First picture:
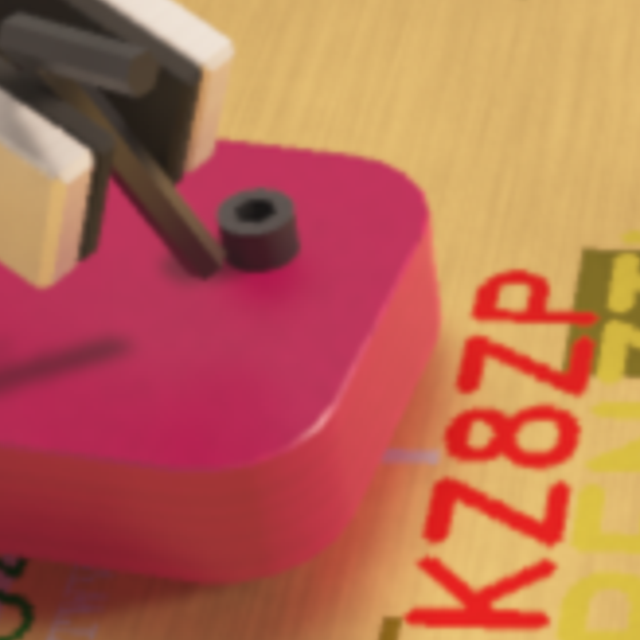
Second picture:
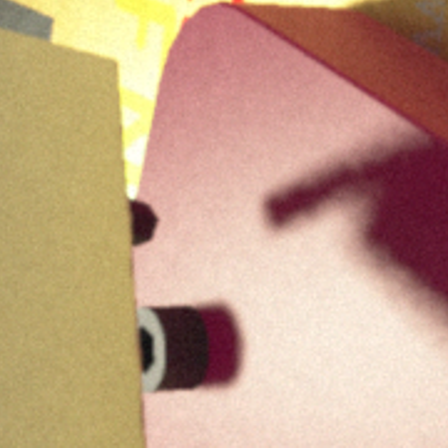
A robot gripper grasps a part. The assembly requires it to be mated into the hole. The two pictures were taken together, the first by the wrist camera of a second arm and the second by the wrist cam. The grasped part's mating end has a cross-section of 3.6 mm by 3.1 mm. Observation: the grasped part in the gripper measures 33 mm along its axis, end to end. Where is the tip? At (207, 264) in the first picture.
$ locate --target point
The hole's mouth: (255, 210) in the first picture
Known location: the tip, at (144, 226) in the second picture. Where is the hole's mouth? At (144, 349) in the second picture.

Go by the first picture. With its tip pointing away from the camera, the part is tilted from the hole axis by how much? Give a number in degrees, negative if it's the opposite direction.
+14
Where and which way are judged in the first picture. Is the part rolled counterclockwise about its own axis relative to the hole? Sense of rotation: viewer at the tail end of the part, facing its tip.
no
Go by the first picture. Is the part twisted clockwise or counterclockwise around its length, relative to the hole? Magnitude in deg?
clockwise, 17°
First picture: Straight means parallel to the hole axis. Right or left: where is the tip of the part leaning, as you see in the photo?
right
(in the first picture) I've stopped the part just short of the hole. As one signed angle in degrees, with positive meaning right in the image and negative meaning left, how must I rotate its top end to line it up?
18°
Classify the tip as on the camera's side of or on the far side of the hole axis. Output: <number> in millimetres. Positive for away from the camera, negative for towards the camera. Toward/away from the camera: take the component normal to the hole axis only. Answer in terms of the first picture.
-9.9
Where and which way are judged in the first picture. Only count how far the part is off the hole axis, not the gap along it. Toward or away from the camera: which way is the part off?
Toward the camera
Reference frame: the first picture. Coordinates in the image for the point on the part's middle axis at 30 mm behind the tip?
(37, 49)
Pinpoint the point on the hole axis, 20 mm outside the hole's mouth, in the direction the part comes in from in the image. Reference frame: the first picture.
(222, 18)
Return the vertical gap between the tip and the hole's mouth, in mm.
2.3 mm
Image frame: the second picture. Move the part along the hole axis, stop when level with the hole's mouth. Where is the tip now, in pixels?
(168, 225)
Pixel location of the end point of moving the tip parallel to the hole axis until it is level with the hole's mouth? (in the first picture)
(211, 286)
